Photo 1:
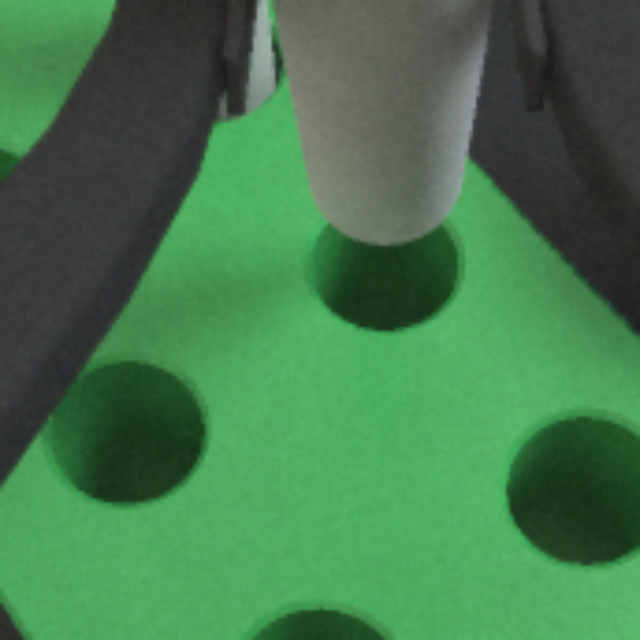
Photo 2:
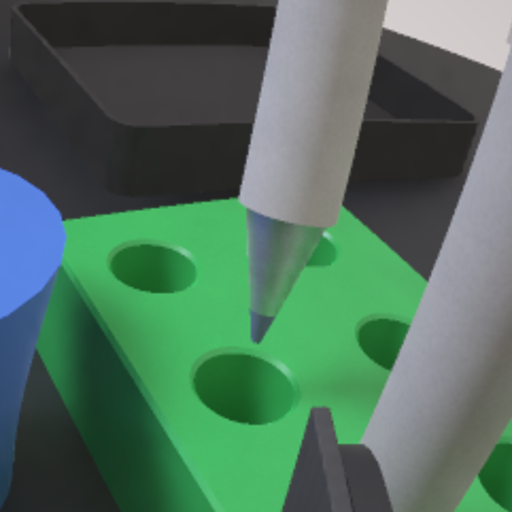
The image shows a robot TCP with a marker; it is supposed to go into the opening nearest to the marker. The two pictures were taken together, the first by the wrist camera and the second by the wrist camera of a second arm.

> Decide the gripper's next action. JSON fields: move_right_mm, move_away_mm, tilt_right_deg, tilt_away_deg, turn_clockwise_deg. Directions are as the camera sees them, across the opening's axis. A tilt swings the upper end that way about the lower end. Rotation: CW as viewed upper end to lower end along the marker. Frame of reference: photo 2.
{"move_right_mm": 0.2, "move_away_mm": 0.1, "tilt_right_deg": 1, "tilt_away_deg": -15, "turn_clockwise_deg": 0}
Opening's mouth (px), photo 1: (384, 260)
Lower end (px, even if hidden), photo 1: (385, 223)
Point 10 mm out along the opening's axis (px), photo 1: (384, 227)
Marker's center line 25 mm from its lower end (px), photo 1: (385, 172)
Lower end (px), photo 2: (255, 341)
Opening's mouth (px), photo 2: (245, 383)
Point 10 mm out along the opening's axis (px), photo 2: (256, 345)
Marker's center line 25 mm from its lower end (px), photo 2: (286, 217)
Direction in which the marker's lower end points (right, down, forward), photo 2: [-0.15, 0.88, 0.45]
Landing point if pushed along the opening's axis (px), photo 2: (244, 383)
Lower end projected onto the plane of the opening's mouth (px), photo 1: (386, 260)
